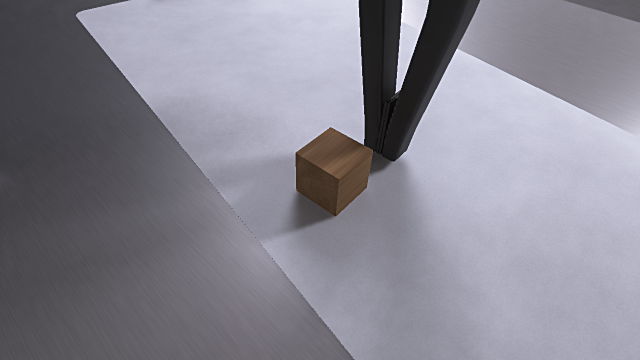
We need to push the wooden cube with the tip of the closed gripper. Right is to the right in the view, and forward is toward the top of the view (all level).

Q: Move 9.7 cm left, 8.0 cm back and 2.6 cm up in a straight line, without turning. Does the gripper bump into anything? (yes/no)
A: yes
